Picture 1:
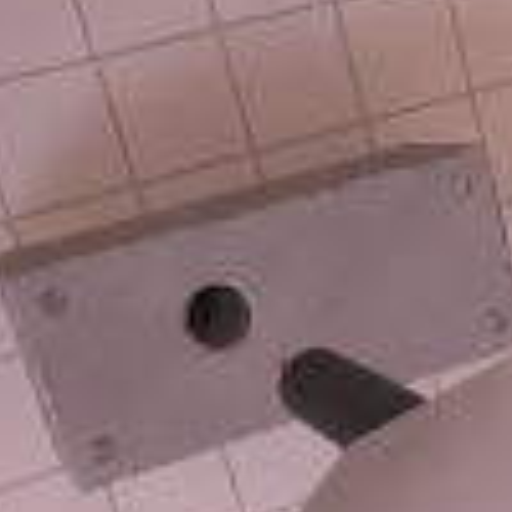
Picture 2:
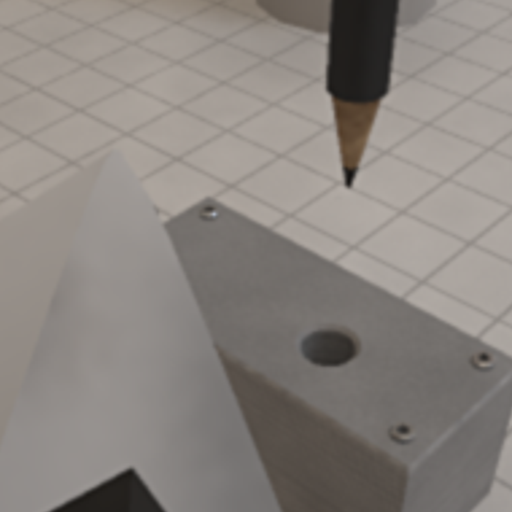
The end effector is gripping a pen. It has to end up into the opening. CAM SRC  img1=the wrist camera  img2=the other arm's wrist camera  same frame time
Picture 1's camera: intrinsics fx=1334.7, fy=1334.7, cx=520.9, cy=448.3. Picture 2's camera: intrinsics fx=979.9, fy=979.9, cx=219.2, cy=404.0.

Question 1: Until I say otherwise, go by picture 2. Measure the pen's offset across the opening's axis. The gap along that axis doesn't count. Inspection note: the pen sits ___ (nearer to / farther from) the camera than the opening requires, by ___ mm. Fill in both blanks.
Farther from, 2.8 mm

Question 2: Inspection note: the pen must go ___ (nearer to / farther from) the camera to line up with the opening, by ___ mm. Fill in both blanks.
Nearer to, 2.8 mm

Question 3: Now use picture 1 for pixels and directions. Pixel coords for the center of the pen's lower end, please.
(281, 364)

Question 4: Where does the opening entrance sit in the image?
(219, 316)

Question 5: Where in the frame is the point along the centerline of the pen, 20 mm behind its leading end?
(323, 389)

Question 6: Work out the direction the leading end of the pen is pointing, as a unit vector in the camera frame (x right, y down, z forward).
[-0.42, -0.21, 0.88]

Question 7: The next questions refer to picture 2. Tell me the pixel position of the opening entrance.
(328, 344)

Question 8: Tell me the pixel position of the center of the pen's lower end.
(348, 186)

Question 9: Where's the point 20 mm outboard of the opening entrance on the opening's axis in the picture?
(335, 254)

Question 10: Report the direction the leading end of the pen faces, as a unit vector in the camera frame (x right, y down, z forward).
[0.02, 0.70, 0.71]

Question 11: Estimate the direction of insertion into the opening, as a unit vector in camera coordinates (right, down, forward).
[0.02, 0.70, 0.71]

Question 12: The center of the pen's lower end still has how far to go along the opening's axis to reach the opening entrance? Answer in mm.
31.5 mm

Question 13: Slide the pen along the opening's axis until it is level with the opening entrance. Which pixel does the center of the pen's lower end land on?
(335, 334)

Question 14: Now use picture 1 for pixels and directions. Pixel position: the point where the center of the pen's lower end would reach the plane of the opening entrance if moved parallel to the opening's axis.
(229, 333)

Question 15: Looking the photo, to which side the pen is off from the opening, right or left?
Right

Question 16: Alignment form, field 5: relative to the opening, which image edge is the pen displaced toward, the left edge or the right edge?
Right edge
